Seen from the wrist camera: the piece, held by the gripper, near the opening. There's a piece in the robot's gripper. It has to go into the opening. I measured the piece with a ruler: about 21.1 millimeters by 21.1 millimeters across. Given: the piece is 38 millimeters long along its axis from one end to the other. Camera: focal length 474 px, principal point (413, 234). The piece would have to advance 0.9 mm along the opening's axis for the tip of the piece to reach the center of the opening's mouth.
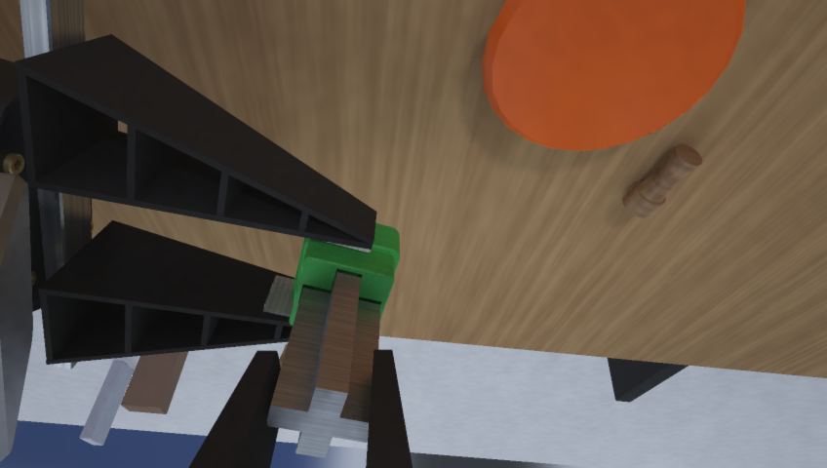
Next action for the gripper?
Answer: It's lined up and straight, so slide it straight in.
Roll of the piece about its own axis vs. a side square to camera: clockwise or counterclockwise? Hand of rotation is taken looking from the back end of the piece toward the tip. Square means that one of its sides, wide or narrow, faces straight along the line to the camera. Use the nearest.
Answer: Clockwise
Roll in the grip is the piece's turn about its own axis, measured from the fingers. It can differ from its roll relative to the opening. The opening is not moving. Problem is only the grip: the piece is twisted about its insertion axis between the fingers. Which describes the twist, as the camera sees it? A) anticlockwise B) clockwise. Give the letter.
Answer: B
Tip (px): (339, 305)
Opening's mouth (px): (340, 302)
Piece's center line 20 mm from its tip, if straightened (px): (331, 360)
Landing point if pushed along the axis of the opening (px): (340, 303)
